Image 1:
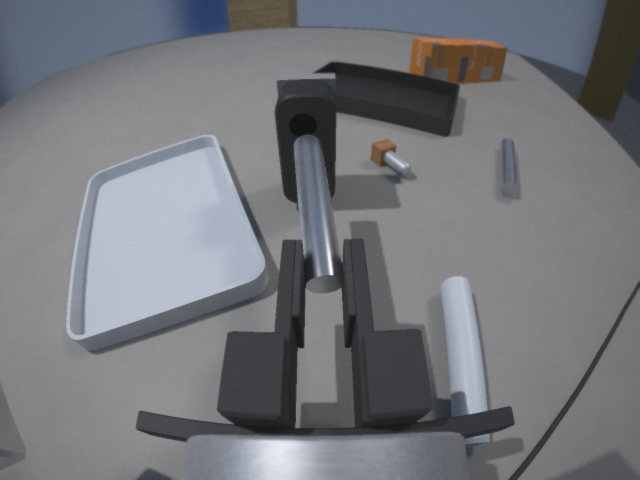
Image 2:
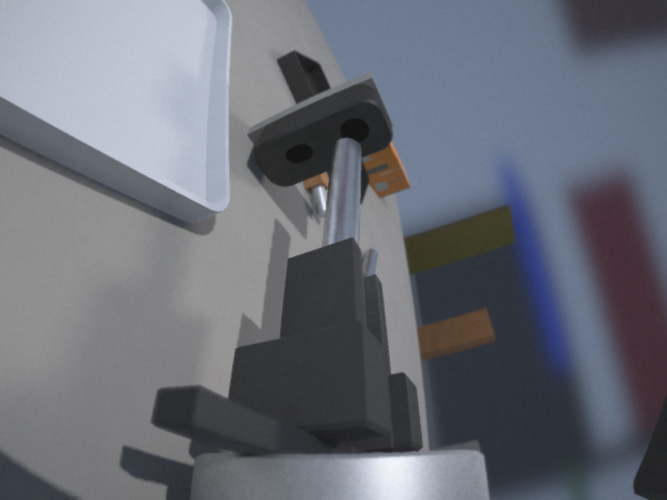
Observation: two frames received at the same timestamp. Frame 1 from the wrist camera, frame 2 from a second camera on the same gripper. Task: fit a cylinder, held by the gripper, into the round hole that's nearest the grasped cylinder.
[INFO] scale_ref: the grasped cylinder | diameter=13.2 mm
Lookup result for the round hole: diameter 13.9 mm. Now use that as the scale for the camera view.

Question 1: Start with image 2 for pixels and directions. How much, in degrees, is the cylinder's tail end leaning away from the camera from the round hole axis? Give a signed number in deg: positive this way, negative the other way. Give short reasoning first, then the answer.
Tip at [346, 149]
30 mm back along its center line: [343, 196]
If it were straight, that would be at [349, 188]
The difference has a component of 8.2 px away from the camera
At about 2.02 px/mm, that's 8.2 / 2.02 = 4.1 mm
Its tail end leans asin(4.1 / 30) = 8° that way, so its tip points toward the camera
Answer: 8
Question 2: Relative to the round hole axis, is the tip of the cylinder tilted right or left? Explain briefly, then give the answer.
Tip at [346, 149]
30 mm back along its center line: [343, 196]
If it were straight, that would be at [349, 188]
The difference has a component of 6.7 px left
At about 2.56 px/mm, that's 6.7 / 2.56 = 2.6 mm
Its tail end leans asin(2.6 / 30) = 5° that way, so its tip points right
Answer: Right
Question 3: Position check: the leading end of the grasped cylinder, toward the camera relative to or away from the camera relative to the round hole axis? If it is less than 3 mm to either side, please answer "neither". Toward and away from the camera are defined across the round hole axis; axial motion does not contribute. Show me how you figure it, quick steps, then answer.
Image 2: tip at [346, 149], round hole at [354, 130]
Image 1: tip at [307, 145], round hole at [303, 125]
Let g be the gap along the axis, d the offset away from image 2's camera, and s the offset to the right in image 2
s ≈ -4.5 mm
In image 2 it looks 8.1 mm out along the axis: 0.46 g + 0.89 d + 0.03 s = 8.1
In image 1 it looks 2.8 mm across the axis (right is positive): 0.98 d + 0.21 s = 2.8
Solving: g = 10.5 mm, d = 3.8 mm
Answer: Away
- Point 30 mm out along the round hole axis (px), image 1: [300, 158]
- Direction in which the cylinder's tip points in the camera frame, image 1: [-0.11, -0.81, 0.57]
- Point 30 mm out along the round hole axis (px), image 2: [358, 164]
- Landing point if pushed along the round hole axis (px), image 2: [345, 138]
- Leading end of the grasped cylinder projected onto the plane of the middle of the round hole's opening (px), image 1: [307, 135]
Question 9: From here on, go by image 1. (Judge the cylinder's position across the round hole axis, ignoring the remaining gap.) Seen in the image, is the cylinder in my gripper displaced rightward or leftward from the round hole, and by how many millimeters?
Rightward, 2.7 mm
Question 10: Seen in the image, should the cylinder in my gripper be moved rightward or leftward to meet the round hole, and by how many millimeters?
Leftward, 2.7 mm
